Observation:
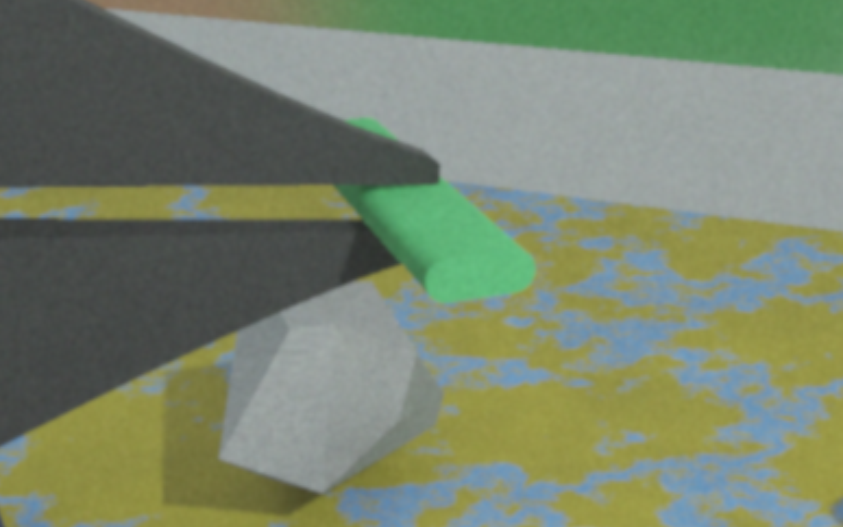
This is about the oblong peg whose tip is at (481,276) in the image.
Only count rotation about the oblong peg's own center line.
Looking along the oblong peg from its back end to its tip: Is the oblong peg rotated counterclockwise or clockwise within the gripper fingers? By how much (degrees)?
clockwise, 7 deg
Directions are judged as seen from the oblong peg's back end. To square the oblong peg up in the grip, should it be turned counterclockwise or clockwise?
counterclockwise
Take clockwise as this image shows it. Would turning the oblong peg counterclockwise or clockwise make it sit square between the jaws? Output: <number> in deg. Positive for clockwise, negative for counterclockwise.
7
